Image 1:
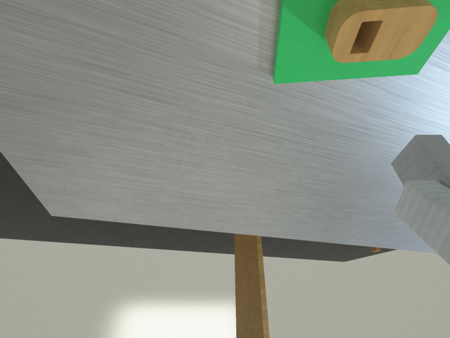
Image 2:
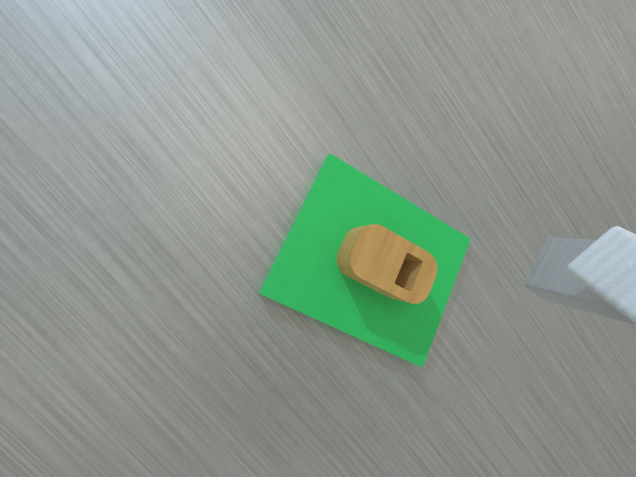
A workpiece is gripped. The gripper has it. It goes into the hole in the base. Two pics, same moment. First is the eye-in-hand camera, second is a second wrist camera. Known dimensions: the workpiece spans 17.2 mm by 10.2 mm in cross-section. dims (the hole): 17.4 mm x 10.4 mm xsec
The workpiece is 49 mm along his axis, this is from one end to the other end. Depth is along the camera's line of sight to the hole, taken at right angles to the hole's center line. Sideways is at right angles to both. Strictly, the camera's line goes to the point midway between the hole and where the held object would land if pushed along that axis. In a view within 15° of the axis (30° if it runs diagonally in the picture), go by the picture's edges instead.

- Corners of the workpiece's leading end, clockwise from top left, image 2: [547, 236], [568, 252], [544, 300], [521, 284]
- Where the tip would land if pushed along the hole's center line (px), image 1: [359, 48]
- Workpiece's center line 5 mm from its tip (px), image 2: [561, 271]
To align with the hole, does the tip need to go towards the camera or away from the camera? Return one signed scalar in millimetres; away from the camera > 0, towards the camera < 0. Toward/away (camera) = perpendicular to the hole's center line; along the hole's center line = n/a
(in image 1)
-3.8
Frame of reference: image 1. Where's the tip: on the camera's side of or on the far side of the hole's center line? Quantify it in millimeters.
Far side, 3.8 mm
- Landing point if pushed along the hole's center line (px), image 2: [414, 262]
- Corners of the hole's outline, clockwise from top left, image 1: [362, 21], [383, 20], [368, 52], [349, 54]
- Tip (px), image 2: [545, 268]
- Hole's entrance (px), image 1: [365, 38]
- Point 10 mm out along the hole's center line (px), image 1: [371, 48]
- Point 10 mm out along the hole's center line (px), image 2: [420, 273]
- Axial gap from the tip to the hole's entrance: 70.1 mm
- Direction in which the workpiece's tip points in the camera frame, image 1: [0.00, -0.78, 0.63]
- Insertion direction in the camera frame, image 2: [-0.30, 0.06, 0.95]
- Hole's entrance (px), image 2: [409, 272]
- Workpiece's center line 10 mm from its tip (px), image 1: [427, 169]
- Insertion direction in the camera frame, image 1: [-0.01, -0.85, 0.53]
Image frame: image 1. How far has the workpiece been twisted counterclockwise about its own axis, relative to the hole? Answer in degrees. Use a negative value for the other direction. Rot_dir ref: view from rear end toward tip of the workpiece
-4.3
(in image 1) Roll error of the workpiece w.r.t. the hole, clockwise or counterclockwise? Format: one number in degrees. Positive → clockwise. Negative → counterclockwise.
4.3
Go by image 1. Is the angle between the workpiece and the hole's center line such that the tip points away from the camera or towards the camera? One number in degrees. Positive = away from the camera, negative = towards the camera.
5.0
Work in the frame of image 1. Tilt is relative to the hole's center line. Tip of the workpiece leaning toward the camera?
No
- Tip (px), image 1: [414, 149]
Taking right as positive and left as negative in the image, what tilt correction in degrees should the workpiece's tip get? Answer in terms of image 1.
4.5°
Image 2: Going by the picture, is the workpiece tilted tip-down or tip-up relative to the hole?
tip-up
